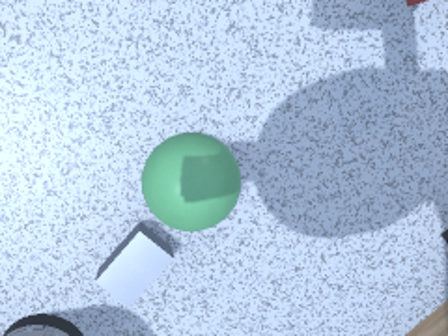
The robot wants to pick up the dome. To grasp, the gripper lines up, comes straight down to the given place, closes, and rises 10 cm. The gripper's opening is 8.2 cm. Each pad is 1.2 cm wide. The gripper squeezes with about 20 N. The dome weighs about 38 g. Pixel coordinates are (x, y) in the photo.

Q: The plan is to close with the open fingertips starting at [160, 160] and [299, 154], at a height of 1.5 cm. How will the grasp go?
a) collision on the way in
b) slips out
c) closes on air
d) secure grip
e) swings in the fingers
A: a
